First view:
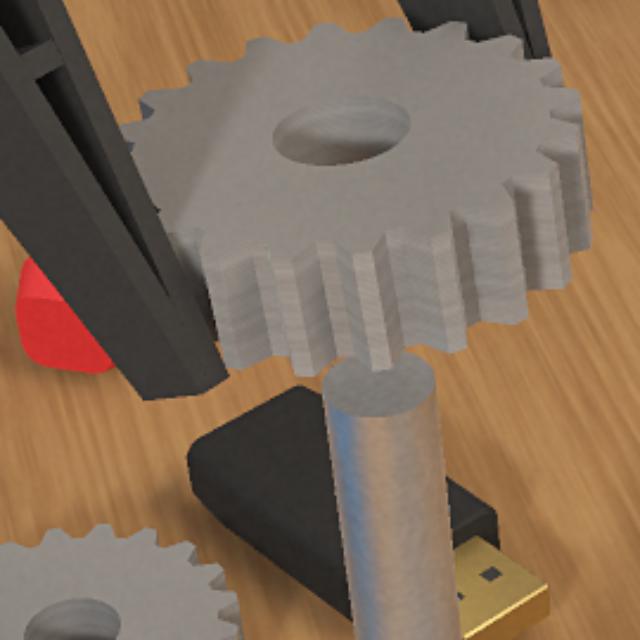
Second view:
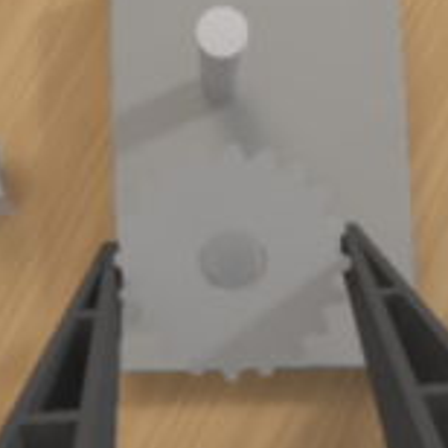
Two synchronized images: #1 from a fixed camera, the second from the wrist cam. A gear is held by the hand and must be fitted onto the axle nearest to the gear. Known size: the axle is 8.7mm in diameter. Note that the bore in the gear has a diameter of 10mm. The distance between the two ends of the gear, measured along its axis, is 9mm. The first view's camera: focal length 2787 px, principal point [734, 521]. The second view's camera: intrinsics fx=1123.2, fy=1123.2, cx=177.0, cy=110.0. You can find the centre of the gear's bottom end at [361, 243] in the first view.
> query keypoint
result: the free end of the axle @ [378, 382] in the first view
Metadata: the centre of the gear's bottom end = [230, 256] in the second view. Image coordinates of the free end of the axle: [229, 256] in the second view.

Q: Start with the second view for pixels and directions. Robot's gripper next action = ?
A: Swing the gear's tail end 4° toward the top of the picture, pivoting on its leading end. Then push it straight on.
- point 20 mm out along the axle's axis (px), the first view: [352, 160]
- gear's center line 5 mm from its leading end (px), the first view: [351, 184]
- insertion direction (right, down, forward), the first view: [0.01, 0.77, 0.64]
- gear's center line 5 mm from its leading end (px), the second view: [231, 259]
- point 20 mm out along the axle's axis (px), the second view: [231, 256]
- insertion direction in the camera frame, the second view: [0.03, 0.13, 0.99]
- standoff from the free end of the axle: 12.8 mm
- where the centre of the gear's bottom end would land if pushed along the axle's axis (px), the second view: [229, 256]
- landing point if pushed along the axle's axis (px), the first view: [378, 382]
